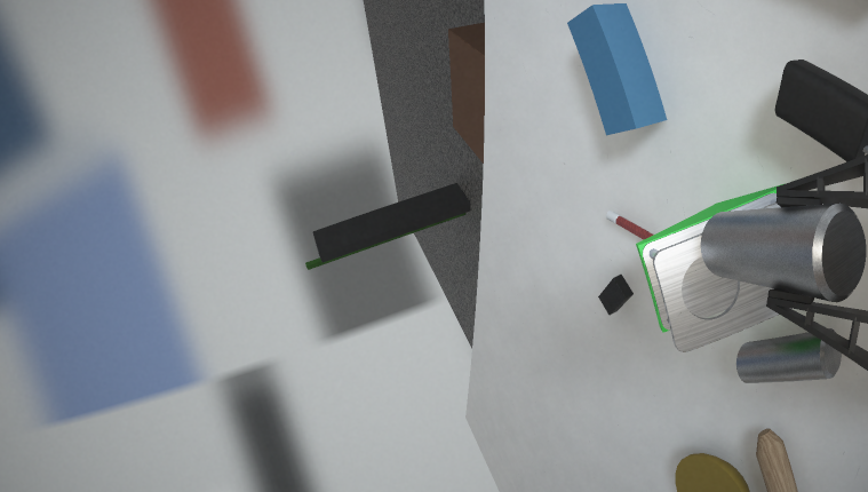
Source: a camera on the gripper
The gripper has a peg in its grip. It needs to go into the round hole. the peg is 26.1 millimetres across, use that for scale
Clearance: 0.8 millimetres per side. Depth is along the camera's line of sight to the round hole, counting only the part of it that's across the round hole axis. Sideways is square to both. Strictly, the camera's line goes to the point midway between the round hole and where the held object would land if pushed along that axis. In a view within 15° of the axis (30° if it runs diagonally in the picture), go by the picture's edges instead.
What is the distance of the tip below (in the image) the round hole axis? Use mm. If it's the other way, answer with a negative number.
-18.1
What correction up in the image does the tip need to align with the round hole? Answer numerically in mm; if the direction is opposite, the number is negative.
-18.1
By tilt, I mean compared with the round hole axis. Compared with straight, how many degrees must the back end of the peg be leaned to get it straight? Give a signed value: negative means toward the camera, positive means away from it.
-12°
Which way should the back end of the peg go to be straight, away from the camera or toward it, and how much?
Toward the camera, 12 degrees.
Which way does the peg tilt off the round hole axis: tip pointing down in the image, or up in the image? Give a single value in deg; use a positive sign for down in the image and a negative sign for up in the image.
8
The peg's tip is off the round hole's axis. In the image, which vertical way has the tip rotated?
Down
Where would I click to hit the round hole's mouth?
(711, 287)
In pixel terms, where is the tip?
(723, 244)
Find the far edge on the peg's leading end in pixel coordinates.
(742, 254)
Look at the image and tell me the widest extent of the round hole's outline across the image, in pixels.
67 px
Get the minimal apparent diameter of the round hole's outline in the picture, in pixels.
57 px
